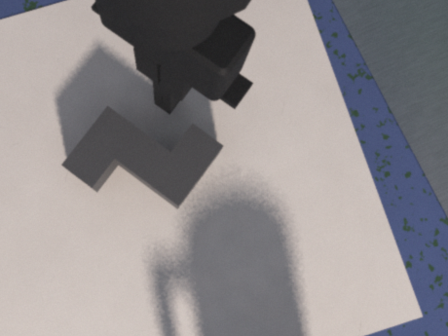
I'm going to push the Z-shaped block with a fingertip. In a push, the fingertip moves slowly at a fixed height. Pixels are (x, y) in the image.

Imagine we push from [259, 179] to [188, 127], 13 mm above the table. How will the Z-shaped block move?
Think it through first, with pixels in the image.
In the image, it goes mostly left.
The center of mass is at [143, 158].
The push's line passes above the center of mass.
Pushing left, above the center of mass, turns it counterclockwise.
Answer: It slides, and turns counterclockwise by about 25° (seen from above).
